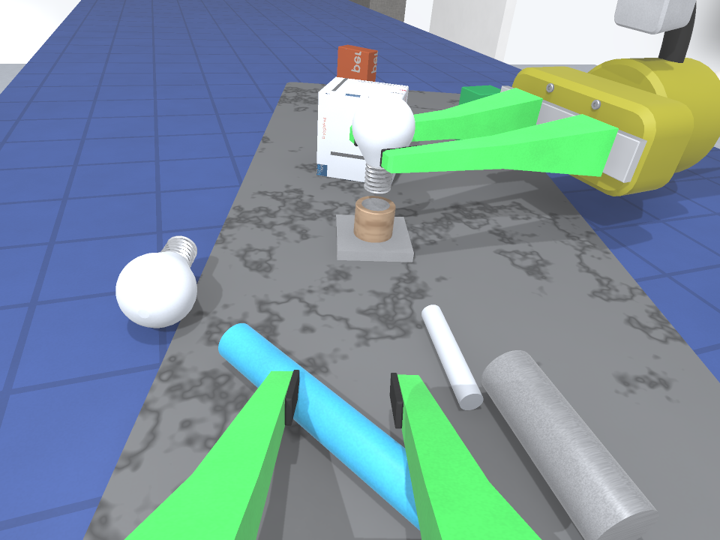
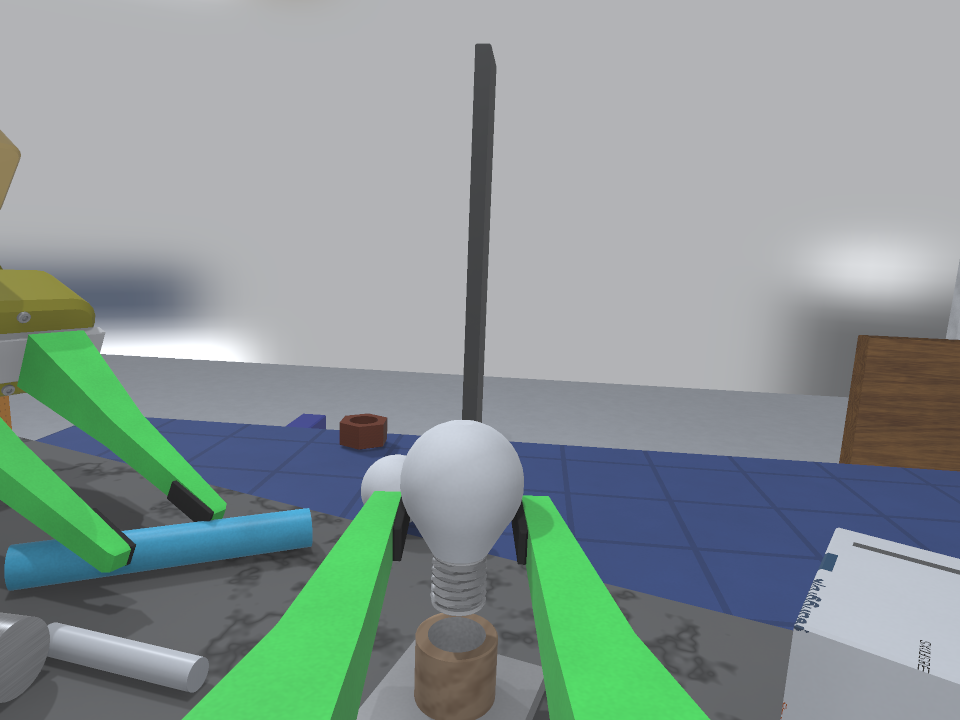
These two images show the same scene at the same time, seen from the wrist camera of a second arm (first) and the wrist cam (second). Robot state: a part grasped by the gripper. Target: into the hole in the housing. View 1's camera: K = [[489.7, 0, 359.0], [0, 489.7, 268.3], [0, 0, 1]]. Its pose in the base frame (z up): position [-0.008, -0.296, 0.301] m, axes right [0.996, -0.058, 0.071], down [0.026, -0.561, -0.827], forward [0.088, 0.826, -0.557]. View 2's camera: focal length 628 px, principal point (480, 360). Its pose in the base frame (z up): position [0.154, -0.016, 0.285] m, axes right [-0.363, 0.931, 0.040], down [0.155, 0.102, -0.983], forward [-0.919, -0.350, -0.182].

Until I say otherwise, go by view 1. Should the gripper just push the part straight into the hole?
Yes. It's lined up and straight, so slide it straight in.
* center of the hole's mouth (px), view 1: (375, 204)
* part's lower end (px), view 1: (377, 188)
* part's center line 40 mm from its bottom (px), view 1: (385, 108)
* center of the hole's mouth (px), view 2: (456, 633)
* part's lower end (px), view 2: (458, 601)
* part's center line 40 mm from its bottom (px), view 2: (463, 447)
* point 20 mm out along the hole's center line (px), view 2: (459, 560)
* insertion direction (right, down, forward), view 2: [-0.04, 0.98, 0.18]
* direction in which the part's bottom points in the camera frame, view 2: [-0.04, 0.98, 0.18]
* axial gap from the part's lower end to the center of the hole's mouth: 9.0 mm
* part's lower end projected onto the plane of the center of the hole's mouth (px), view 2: (456, 633)
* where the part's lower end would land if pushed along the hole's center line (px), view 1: (375, 204)
